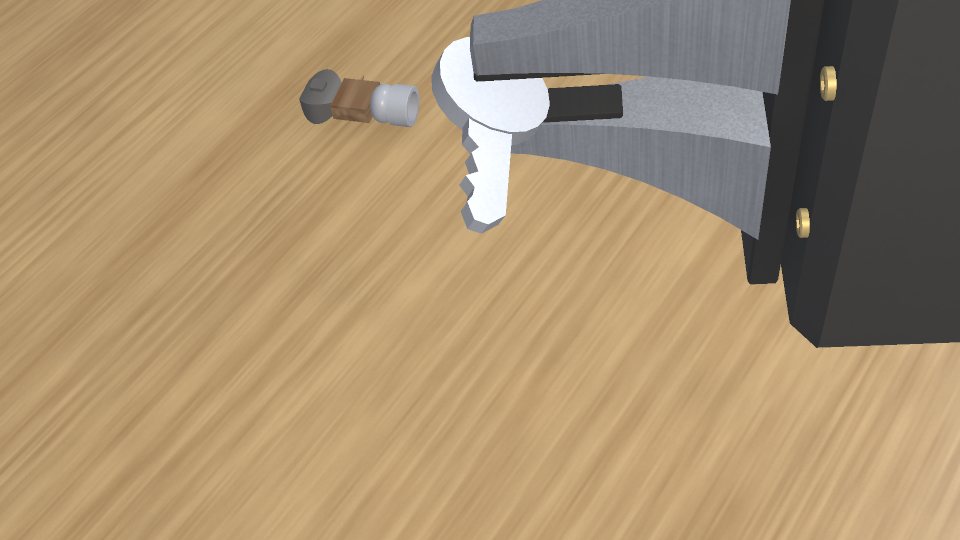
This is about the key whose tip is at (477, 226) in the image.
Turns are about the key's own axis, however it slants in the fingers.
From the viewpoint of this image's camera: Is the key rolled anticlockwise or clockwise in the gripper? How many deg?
30 degrees clockwise
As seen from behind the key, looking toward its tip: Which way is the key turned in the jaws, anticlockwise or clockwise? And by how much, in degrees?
30 degrees anticlockwise
